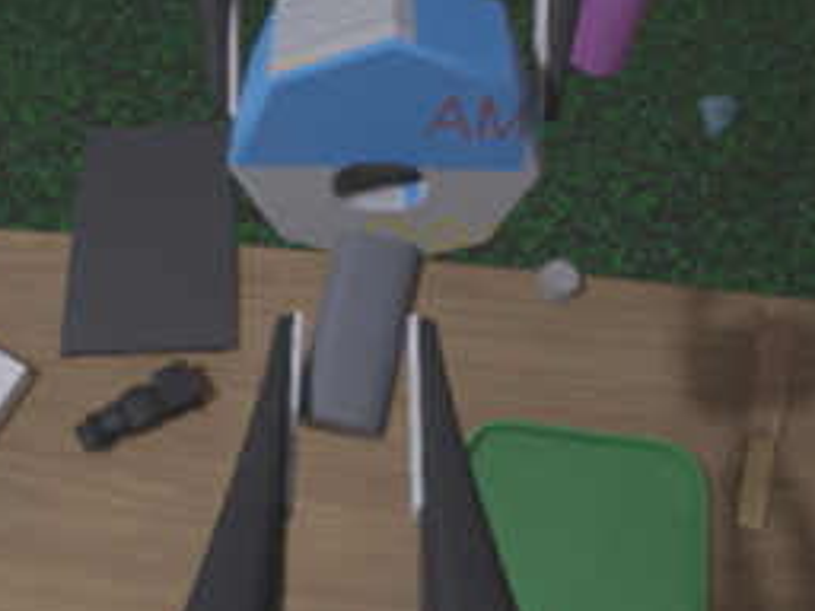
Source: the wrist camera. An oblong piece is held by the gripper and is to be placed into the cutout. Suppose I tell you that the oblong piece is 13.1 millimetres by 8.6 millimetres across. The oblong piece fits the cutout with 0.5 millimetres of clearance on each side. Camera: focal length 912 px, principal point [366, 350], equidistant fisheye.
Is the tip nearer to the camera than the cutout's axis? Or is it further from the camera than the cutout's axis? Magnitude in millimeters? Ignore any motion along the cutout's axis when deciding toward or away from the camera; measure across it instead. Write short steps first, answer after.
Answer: Tip at [381, 247], cutout at [379, 186]
Gap along the axis ≈ 9.2 mm
Pushed straight in, it lands at [381, 200]
Its miss has a component of 14.2 px further from the camera
Scale that way ≈ 4.58 px/mm
Offset = 14.2 / 4.58 = 3.1 mm
So: 3.1 mm further
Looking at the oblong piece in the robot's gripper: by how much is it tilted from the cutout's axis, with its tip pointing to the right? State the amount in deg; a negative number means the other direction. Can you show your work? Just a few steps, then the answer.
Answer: Tip at [381, 247]
20 mm back along its center line: [350, 377]
If it were straight, that would be at [382, 363]
The difference has a component of 32.8 px to the left
At about 7.43 px/mm, that's 32.8 / 7.43 = 4.4 mm
Its rear end leans asin(4.4 / 20) = 13° that way, so its tip points to the right
So: +13
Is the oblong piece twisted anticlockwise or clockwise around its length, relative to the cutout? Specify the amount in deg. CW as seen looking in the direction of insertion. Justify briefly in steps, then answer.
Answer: Across its tip, its midline runs from [337, 237] to [425, 256]
Matched to the cutout, that would run from [337, 238] to [425, 256]
So it's rolled about 2° clockwise
So: 2° clockwise
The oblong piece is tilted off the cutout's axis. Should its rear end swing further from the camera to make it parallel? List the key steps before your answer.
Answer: If it were straight, the oblong piece would be seen about 50° from end-on
It's seen about 67° from end-on
Its rear end leans 67 - 50 = 17° further from the camera, so its tip points nearer to the camera
So: no
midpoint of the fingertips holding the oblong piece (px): [356, 323]
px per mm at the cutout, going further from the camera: 4.7
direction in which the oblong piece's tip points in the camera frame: [0.22, -0.93, 0.29]
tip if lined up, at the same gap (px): [379, 233]
